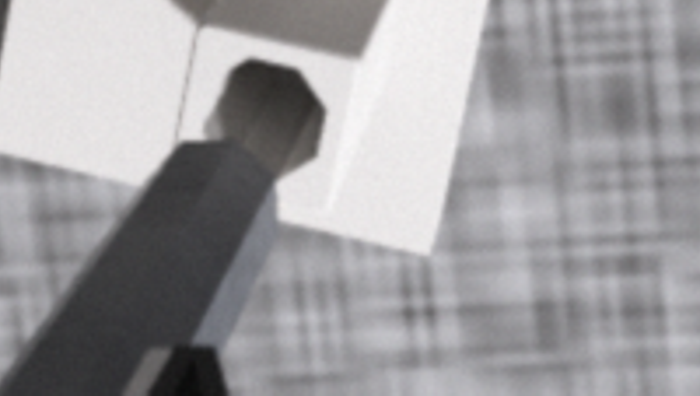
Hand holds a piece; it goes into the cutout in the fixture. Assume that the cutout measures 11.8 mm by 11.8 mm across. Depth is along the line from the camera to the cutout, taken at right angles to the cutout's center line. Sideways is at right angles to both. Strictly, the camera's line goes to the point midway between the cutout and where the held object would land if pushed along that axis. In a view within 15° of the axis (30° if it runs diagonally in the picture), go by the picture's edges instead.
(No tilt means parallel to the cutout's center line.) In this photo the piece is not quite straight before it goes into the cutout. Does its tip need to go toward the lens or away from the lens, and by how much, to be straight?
Toward the lens, 7°
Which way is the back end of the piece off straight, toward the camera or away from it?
Toward the camera, by 7°.
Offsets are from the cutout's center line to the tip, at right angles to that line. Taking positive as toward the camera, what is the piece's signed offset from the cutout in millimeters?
-0.7 mm
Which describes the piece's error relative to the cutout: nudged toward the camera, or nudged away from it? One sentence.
It's nudged away from the camera.
